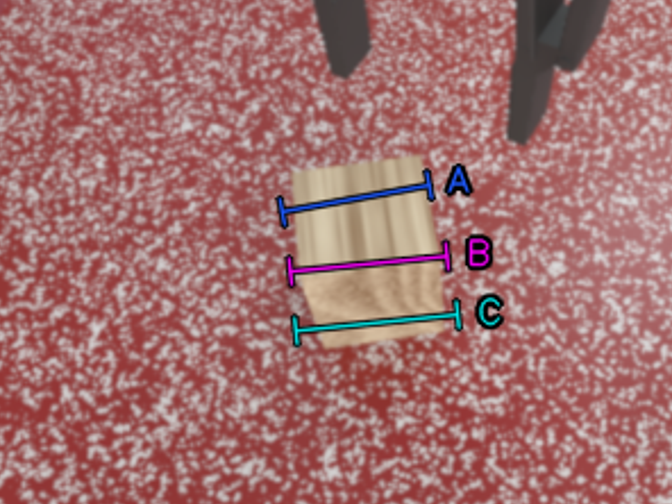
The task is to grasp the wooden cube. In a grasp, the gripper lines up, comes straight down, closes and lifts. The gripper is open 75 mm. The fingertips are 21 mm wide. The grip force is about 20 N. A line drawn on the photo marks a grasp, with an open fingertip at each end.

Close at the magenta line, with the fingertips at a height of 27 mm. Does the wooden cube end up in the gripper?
Yes
